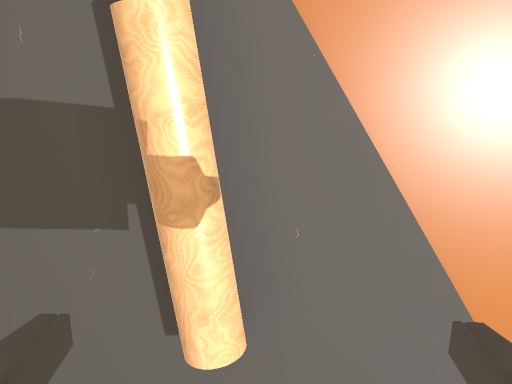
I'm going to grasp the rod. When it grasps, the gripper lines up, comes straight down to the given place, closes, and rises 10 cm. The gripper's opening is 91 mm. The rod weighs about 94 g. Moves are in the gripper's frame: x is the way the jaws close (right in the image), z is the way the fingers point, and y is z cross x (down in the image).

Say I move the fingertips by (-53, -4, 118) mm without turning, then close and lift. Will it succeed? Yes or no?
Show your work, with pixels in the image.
Open fingertips: (59, 180) and (247, 183)
Their height above the table: 17 mm
Way in: clear.
The fingers overlap it by 17 mm from their tips.
Width at the pads: 34 mm
Once gripped, the pads press on it about 10° from head-on.
Weight: about 94 g
Center of mass: (186, 194), 6 mm horizontally from the middle of where it's gripped
The pads can hold that.
Answer: Yes
